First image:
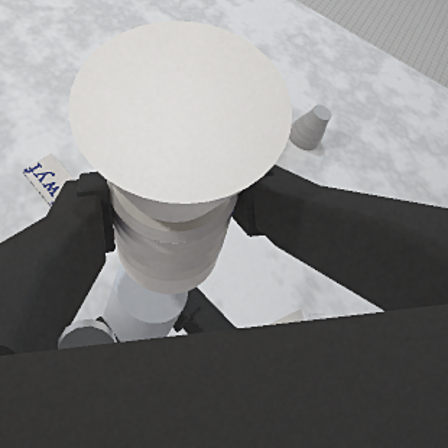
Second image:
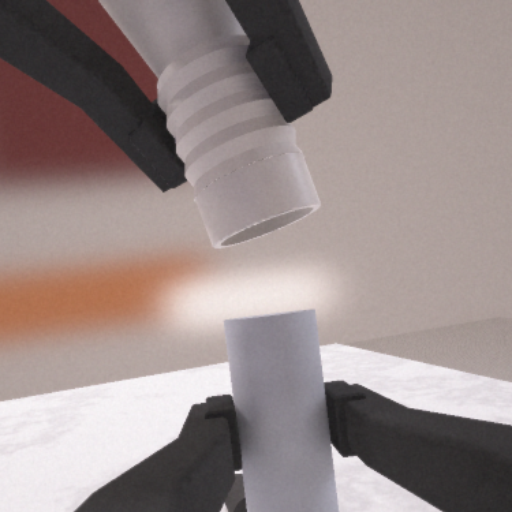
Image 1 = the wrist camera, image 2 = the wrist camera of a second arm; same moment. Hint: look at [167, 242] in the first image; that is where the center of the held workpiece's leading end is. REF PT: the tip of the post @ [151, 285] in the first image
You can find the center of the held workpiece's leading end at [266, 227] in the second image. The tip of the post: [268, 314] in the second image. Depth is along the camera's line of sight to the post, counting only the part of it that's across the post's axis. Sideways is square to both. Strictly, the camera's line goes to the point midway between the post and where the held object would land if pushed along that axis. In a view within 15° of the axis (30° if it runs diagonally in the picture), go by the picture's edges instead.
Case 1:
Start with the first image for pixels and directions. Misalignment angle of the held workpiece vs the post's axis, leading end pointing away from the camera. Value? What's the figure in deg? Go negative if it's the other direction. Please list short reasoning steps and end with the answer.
Leading end at [167, 242]
50 mm back along its center line: [174, 151]
If it were straight, that would be at [217, 125]
The difference has a component of 36.5 px towards the camera
At about 3.61 px/mm, that's 36.5 / 3.61 = 10.1 mm
Its tail end leans asin(10.1 / 50) = 12° that way, so its leading end points away from the camera
Answer: +12
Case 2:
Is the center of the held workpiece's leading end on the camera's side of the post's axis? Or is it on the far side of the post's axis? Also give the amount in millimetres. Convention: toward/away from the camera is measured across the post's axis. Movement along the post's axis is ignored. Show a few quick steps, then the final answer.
The first image: leading end at [167, 242], post at [151, 285]
The second image: leading end at [266, 227], post at [268, 314]
Let g be the gap along the axis, d the offset away from the first image's camera, and s the offset to the right in the first image
s ≈ -0.7 mm
In the first image it looks 12.1 mm out along the axis: 0.45 g + 0.89 d = 12.1
In the second image it looks 21.2 mm out along the axis: 1.0 g + 0.01 d - 0.02 s = 21.2
Solving: g = 21.2 mm, d = 2.9 mm
Answer: 2.9 mm to the far side
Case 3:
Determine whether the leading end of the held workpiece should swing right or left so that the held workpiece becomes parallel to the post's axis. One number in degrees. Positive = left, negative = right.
+7
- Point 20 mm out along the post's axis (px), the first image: [165, 254]
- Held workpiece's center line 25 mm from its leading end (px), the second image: [230, 130]
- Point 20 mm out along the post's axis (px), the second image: [258, 232]
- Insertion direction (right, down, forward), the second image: [0.12, 0.99, 0.04]
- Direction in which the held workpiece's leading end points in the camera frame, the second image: [0.35, 0.94, 0.02]
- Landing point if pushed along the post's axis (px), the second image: [276, 313]
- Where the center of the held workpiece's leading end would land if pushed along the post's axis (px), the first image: [152, 276]
